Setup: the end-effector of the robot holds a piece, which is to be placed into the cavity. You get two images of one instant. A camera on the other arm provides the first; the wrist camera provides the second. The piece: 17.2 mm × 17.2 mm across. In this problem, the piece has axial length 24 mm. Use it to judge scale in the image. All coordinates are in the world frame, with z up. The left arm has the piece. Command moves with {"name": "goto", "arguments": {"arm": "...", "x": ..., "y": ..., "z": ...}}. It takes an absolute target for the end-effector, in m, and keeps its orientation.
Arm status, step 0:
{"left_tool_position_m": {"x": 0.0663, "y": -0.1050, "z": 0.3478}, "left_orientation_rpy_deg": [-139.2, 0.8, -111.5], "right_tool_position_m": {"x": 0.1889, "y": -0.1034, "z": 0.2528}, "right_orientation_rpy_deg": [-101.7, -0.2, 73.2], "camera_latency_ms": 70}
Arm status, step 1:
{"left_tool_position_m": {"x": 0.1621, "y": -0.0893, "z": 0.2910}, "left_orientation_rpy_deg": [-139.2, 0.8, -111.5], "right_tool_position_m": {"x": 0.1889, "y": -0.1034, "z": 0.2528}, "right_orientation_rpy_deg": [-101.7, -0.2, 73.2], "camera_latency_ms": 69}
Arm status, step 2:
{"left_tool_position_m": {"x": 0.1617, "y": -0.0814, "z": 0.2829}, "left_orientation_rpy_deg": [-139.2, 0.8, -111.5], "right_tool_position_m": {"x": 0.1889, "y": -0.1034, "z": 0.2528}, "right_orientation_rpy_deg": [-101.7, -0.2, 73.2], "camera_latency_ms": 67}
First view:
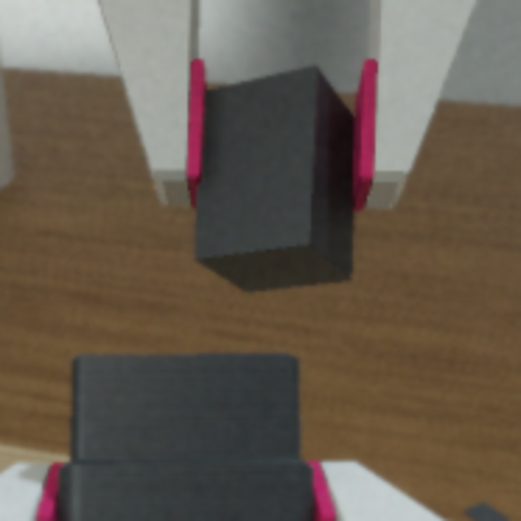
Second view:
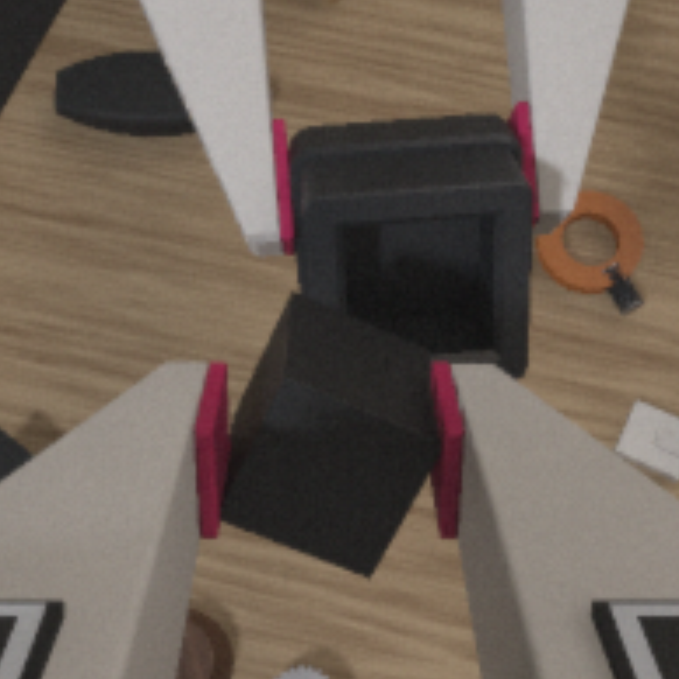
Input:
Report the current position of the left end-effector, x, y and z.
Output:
{"x": 0.1617, "y": -0.0814, "z": 0.2829}
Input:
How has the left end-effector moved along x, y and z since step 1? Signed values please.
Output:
{"x": -0.0004, "y": 0.0079, "z": -0.0081}
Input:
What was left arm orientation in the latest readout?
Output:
[-139.2, 0.8, -111.5]
